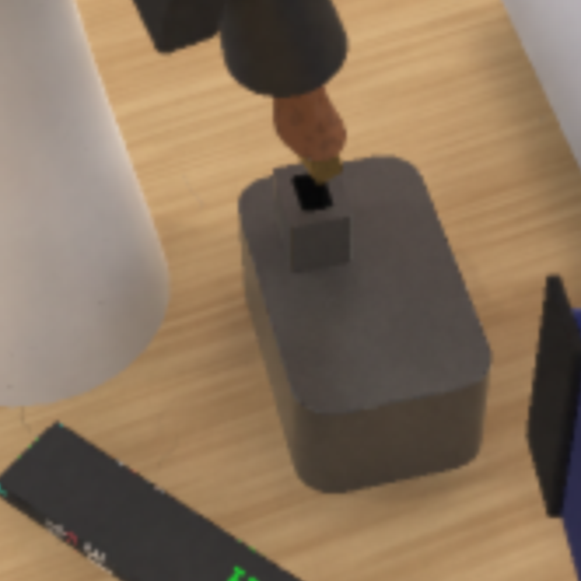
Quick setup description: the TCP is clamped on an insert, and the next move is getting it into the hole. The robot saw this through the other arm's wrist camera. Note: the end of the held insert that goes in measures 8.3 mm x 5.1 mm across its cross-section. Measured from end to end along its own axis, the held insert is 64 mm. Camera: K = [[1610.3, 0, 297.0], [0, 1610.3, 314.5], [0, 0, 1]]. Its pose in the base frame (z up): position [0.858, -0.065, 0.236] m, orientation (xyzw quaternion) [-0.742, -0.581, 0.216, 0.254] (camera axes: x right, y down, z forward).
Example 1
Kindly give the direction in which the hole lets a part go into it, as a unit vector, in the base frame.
[0.00, 0.00, -1.00]
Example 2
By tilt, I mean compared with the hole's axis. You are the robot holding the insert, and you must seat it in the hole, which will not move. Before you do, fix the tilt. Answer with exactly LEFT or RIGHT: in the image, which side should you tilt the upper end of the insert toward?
RIGHT
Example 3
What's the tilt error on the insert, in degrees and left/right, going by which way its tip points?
11.0° right
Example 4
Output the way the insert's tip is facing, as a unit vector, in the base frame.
[0.01, 0.19, -0.98]
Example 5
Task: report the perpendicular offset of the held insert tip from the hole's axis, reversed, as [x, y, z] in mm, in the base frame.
[-0.5, -1.5, 0.0]
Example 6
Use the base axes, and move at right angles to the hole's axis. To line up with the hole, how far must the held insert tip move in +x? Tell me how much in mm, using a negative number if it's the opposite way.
-0.5
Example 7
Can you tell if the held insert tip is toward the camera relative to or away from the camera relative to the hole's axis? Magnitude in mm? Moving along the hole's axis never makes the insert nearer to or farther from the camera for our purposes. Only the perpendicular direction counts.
toward, 0.2 mm
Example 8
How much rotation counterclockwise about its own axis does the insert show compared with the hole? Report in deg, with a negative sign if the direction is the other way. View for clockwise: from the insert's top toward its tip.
13.8
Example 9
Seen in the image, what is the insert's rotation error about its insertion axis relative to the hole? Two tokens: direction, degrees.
anticlockwise 13.8
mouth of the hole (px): (312, 191)
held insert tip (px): (320, 164)
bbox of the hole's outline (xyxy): [290, 170, 334, 213]
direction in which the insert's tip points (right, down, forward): [0.21, 0.59, 0.78]
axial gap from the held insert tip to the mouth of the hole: 6.8 mm
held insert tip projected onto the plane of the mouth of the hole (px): (321, 192)
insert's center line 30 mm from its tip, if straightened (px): (318, 25)
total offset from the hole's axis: 1.6 mm
